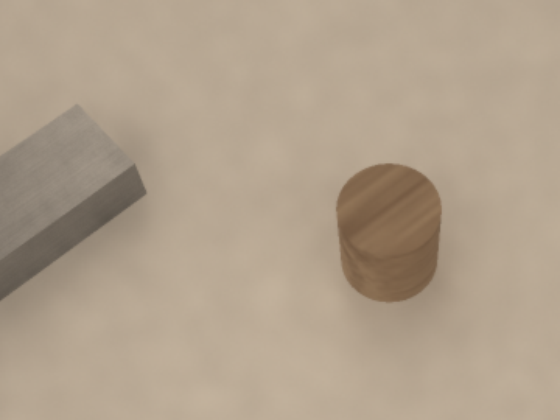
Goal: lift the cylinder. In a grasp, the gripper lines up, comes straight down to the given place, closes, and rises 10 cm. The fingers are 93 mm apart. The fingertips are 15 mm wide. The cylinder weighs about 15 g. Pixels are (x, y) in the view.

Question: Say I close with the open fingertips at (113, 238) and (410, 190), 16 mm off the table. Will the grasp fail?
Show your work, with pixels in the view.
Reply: Way in: a finger hits the cylinder at (416, 183).
Answer: Yes
